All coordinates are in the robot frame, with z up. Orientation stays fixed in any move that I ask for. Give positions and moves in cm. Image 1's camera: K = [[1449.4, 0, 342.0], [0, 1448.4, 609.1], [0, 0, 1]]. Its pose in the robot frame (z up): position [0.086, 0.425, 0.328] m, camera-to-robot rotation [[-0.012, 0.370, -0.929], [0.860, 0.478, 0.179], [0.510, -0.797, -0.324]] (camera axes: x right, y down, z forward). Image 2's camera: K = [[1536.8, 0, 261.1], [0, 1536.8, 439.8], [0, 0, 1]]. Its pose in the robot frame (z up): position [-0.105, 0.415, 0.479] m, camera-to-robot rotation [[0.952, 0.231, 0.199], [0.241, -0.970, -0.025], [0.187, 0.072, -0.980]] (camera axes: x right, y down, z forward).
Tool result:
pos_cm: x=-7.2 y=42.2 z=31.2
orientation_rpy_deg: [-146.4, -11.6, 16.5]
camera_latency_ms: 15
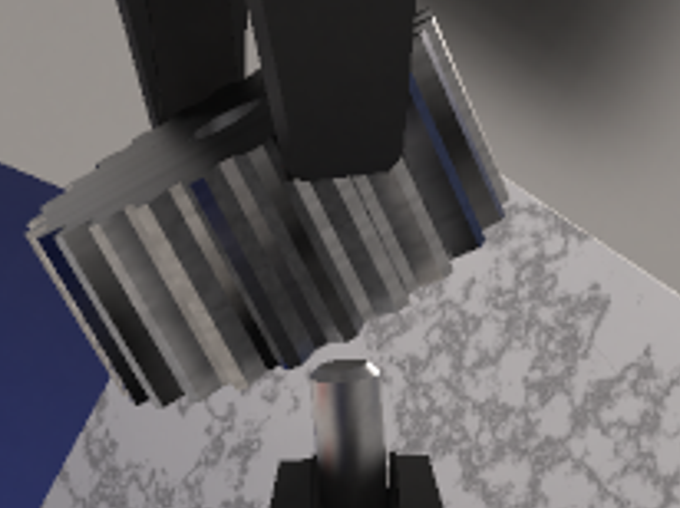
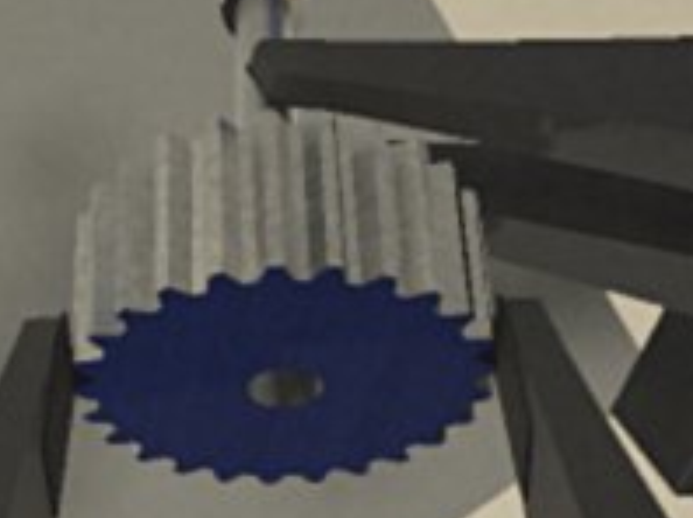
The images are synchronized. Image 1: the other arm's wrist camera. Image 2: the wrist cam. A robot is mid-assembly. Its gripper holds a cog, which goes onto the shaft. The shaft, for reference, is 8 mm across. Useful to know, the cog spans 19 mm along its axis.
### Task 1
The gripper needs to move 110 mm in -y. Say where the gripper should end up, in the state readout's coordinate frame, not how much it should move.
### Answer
x=-7.2 y=31.2 z=31.2
